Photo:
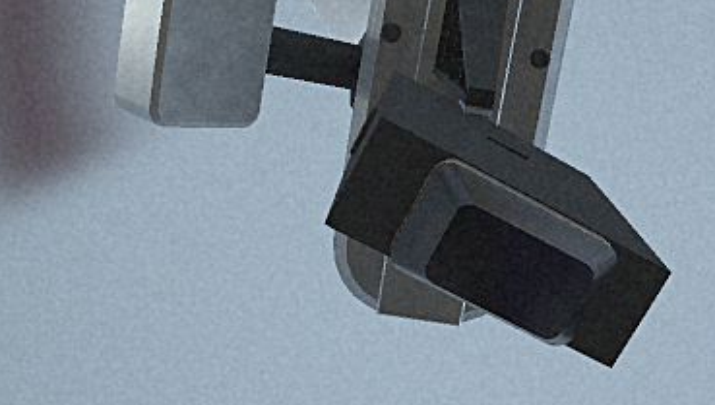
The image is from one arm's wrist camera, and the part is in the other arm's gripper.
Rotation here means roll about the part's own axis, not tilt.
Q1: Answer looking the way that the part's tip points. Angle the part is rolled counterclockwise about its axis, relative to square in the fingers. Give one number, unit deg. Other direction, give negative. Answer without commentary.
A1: 18.7
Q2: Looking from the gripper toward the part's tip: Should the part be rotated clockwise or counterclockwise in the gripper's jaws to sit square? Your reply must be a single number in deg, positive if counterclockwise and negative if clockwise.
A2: -18.7
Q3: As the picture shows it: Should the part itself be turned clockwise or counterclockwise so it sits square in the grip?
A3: counterclockwise
